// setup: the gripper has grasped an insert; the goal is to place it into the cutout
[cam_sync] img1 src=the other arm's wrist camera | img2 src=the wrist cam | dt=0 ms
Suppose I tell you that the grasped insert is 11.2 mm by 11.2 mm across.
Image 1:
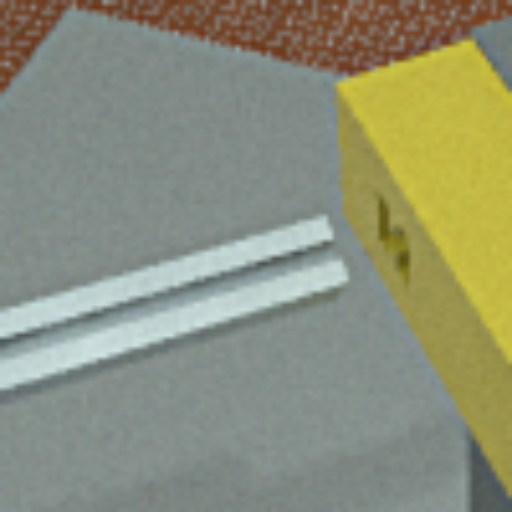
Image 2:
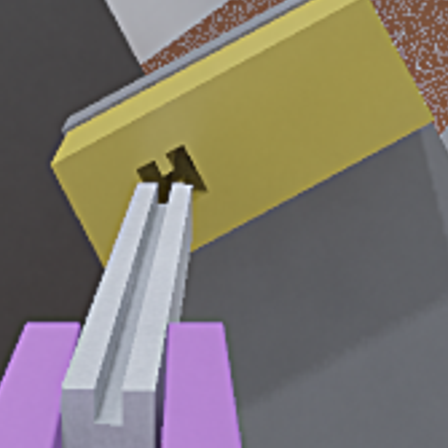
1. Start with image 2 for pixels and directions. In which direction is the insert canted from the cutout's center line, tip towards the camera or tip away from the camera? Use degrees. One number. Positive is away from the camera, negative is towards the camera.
+3
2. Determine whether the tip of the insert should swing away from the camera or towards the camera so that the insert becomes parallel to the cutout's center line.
Towards
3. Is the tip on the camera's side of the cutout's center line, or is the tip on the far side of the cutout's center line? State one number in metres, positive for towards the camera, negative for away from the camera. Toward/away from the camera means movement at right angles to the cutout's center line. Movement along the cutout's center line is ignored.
-0.0030
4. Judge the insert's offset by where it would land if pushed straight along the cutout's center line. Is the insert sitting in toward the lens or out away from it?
out
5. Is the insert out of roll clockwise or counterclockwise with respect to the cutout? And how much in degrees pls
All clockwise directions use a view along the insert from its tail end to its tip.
Clockwise, 28°
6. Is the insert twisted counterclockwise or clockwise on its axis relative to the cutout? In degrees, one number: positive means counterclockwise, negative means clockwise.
-28
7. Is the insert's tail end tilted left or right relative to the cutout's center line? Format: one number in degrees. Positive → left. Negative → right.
+2
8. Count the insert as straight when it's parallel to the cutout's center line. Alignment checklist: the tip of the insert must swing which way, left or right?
left
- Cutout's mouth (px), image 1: (393, 240)
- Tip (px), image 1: (330, 258)
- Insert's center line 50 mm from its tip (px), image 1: (19, 353)
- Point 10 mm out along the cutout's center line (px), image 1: (335, 261)
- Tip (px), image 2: (164, 211)
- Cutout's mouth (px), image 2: (172, 181)
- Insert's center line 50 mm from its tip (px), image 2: (137, 318)
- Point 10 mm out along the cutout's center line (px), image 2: (170, 198)
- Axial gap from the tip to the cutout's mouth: 0.0098 m
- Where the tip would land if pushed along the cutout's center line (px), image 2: (166, 194)
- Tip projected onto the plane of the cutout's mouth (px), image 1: (387, 238)
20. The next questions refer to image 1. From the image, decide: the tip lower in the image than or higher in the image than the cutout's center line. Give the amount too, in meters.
Higher, 0.0006 m
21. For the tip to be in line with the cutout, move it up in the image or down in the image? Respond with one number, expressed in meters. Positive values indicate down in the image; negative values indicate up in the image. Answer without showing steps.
+0.0006
